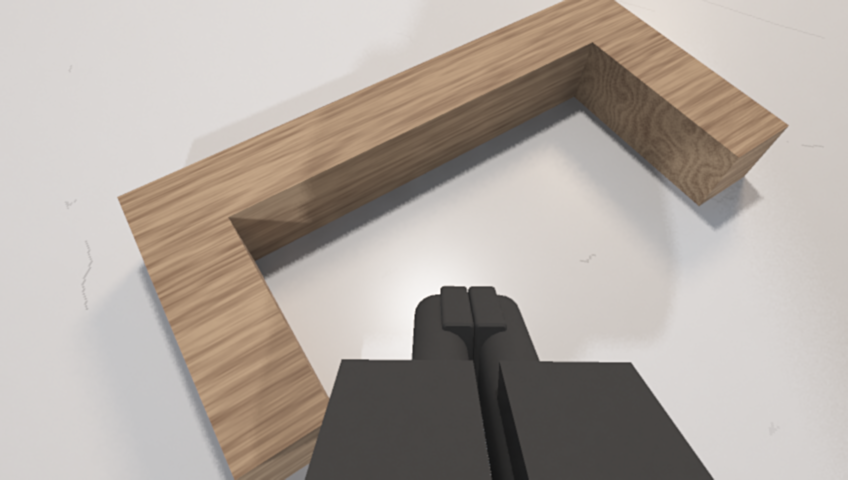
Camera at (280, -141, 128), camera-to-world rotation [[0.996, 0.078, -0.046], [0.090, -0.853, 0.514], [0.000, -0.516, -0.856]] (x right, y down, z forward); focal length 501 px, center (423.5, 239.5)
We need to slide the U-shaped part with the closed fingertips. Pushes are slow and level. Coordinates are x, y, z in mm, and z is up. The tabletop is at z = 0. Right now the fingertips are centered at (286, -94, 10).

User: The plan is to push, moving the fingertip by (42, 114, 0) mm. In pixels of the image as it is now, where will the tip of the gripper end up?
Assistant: (596, 39)

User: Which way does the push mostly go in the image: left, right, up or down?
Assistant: up

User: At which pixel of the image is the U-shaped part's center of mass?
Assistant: (441, 157)

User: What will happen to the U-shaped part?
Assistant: It slides, and turns counterclockwise by about 10° (seen from above).

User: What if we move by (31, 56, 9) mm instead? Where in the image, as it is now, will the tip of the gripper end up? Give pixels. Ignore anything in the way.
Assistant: (584, 141)
